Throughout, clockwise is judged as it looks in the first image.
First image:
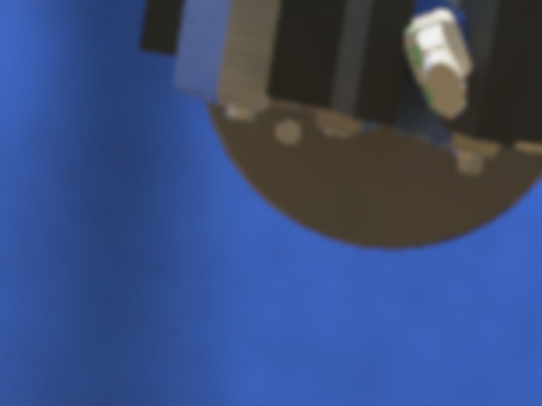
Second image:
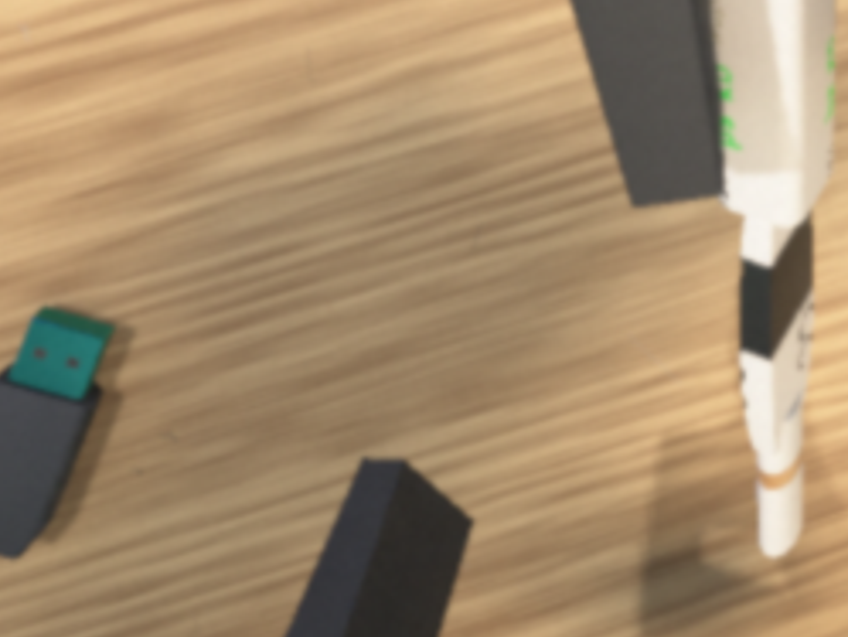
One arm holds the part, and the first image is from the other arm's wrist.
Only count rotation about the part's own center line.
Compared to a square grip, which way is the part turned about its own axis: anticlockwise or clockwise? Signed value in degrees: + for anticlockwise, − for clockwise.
+30

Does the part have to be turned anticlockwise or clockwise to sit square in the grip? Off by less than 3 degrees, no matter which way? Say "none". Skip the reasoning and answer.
clockwise
